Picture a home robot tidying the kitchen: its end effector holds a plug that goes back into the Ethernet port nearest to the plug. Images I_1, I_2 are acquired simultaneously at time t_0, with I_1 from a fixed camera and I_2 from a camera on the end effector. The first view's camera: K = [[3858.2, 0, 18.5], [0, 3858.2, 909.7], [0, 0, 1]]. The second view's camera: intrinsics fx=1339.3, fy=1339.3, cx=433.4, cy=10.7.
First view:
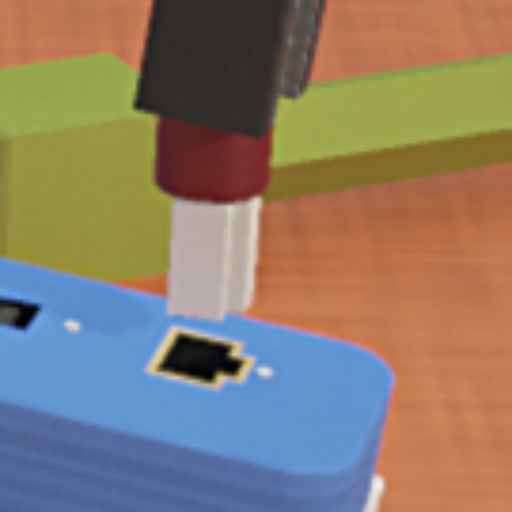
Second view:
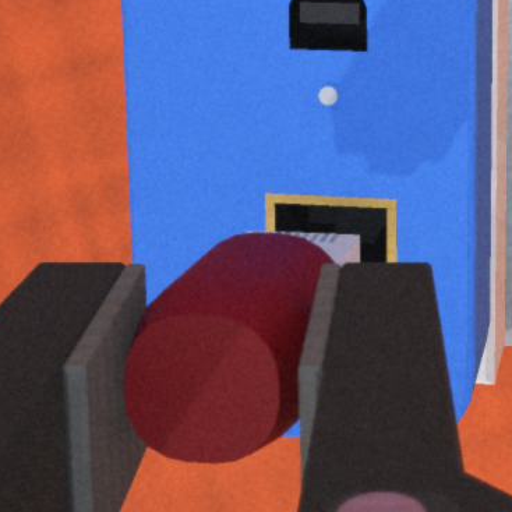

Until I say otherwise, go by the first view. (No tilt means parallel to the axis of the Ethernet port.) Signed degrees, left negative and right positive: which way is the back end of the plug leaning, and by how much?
-6°
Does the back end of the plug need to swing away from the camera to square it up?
No
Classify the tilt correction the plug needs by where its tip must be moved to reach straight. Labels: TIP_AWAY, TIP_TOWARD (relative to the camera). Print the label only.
TIP_AWAY
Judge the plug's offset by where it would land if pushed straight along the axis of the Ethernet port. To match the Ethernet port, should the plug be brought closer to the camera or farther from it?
Farther
